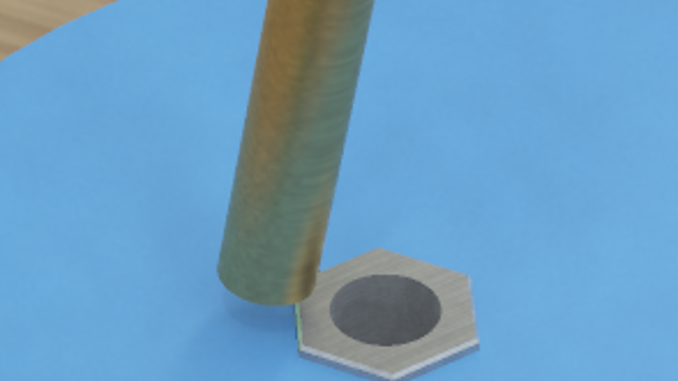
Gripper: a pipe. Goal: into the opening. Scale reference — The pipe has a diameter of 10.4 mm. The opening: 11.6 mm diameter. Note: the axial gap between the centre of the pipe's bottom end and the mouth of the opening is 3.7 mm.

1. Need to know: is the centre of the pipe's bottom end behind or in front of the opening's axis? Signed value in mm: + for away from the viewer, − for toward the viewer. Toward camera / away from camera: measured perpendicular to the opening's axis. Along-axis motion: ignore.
1.2

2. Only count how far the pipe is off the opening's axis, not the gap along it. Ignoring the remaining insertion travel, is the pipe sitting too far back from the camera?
Yes.

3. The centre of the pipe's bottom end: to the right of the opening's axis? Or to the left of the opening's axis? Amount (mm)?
12.2 mm left

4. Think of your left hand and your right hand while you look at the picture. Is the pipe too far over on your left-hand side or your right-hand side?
It's too far over on the left-hand side.

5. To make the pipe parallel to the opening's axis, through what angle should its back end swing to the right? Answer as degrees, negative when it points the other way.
-9

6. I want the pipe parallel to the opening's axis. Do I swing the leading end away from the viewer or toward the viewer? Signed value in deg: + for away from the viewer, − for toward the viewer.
1

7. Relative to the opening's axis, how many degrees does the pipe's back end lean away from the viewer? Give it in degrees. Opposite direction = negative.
1
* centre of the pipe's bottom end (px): (266, 274)
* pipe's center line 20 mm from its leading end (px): (297, 118)
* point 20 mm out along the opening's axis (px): (387, 156)
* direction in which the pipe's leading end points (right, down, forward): [-0.12, 0.75, 0.65]
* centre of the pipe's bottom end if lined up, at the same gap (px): (385, 282)
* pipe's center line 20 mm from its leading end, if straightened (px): (265, 119)
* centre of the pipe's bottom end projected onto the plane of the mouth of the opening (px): (266, 301)
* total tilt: 9 degrees
